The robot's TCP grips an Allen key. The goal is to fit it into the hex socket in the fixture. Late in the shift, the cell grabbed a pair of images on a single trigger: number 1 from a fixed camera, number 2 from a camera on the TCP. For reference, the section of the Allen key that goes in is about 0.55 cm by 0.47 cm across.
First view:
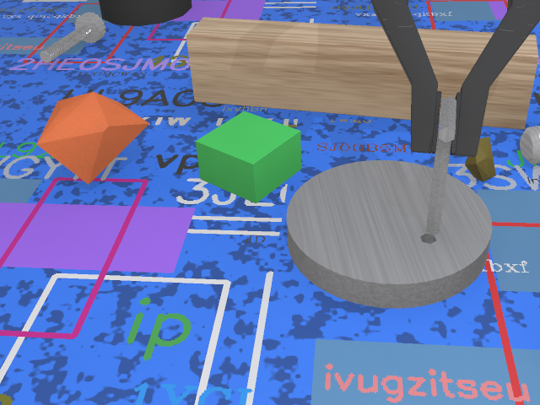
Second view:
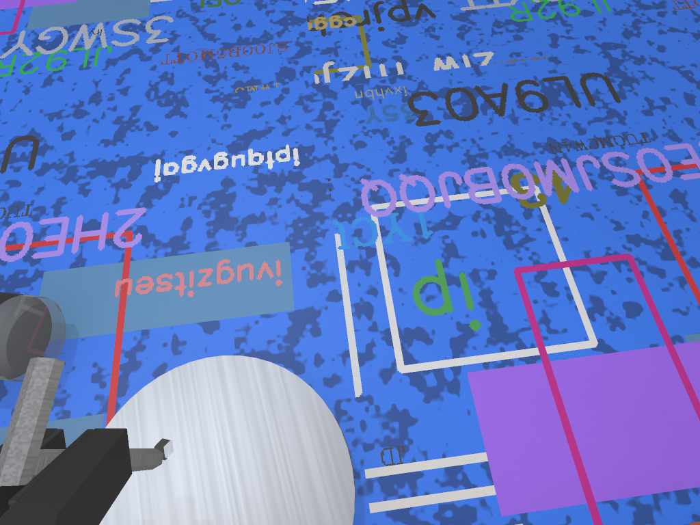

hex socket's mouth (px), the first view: (428, 238)
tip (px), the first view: (432, 231)
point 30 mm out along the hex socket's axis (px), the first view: (435, 171)
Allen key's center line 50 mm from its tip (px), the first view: (447, 112)
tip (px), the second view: (155, 458)
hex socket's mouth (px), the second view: (163, 449)
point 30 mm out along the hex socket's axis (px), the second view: (106, 449)
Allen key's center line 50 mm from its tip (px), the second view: (24, 466)
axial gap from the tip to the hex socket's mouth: 2 mm
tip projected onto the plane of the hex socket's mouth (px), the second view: (157, 458)
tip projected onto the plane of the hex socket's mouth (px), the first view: (432, 234)
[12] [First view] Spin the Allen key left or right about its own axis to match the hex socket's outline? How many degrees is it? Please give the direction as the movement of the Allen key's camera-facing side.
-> right, 18.5°
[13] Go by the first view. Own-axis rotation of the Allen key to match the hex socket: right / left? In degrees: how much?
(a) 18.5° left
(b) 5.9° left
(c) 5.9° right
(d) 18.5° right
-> d
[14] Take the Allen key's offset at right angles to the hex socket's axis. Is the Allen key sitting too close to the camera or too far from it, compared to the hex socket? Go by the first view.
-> Too far
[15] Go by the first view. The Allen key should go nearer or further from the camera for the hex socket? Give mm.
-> Nearer, 3 mm.
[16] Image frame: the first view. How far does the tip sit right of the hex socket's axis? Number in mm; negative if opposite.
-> 1
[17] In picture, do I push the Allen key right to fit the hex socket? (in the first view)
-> No
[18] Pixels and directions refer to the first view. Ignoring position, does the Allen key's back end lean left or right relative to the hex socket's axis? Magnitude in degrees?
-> right, 0.5°
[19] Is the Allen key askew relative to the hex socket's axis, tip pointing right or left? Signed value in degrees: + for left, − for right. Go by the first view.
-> 0.5
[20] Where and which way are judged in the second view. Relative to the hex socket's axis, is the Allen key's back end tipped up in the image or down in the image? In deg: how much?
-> down, 0.2°
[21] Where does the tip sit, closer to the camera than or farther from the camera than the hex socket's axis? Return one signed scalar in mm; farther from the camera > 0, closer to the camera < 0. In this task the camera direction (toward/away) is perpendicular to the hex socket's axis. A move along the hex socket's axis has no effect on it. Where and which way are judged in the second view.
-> 1
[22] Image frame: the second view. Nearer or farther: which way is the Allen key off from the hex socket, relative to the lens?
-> Farther
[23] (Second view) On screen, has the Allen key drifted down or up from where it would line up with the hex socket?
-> Down
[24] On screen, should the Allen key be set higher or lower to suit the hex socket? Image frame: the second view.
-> higher
